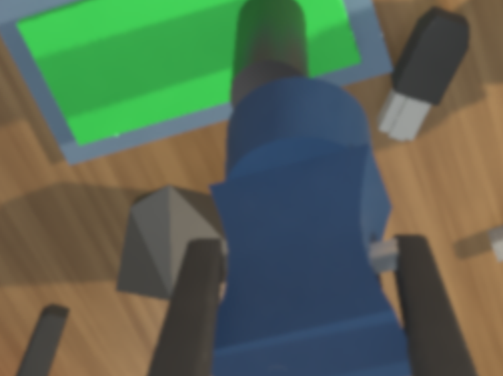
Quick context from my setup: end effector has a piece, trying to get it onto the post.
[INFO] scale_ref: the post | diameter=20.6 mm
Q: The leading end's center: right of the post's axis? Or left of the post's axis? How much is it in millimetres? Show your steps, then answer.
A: Leading end at [297, 133], post at [270, 96]
Gap along the axis ≈ 24.4 mm
Pushed straight on, it lands at [296, 83]
Its miss has a component of 26.1 px right
Scale that way ≈ 3.97 px/mm
Offset = 26.1 / 3.97 = 6.6 mm
Answer: Right, 6.6 mm
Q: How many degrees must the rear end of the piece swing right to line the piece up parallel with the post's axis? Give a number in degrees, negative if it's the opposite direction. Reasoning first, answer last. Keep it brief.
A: Leading end at [297, 133]
50 mm back along its center line: [307, 307]
If it were straight, that would be at [302, 278]
The difference has a component of 5.5 px right
At about 5.53 px/mm, that's 5.5 / 5.53 = 1.0 mm
Its rear end leans asin(1.0 / 50) = 1° that way, so its leading end points left
Answer: -1
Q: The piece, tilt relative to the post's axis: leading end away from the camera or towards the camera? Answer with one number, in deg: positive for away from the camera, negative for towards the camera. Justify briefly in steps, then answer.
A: If it were straight, the piece would be seen about 31° from end-on
It's seen about 40° from end-on
Its rear end leans 40 - 31 = 9° away from the camera, so its leading end points towards the camera
Answer: -9
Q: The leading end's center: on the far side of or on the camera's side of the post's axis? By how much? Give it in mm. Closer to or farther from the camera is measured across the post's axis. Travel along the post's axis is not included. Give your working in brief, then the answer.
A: Leading end at [297, 133], post at [270, 96]
Gap along the axis ≈ 24.4 mm
Pushed straight on, it lands at [296, 83]
Its miss has a component of 12.7 px towards the camera
Scale that way ≈ 3.49 px/mm
Offset = 12.7 / 3.49 = 3.6 mm
Answer: Camera's side, 3.6 mm
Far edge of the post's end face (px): [270, 131]
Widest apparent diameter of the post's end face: 81 px
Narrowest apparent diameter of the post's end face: 71 px
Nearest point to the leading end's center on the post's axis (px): [268, 147]
